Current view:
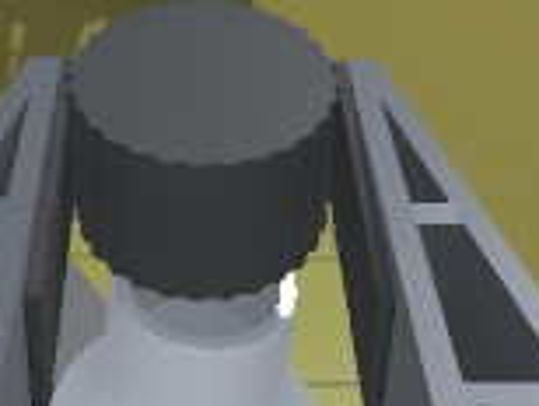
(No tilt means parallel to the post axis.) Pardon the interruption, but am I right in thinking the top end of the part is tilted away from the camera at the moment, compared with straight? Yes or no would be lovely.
No
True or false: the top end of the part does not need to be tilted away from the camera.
False
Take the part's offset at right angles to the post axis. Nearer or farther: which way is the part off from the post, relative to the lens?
Farther
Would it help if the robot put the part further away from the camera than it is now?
No
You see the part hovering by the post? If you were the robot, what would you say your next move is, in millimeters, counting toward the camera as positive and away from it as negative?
+1.2 mm
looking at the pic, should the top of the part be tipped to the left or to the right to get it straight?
right
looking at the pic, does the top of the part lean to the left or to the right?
left
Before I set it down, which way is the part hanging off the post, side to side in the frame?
Left
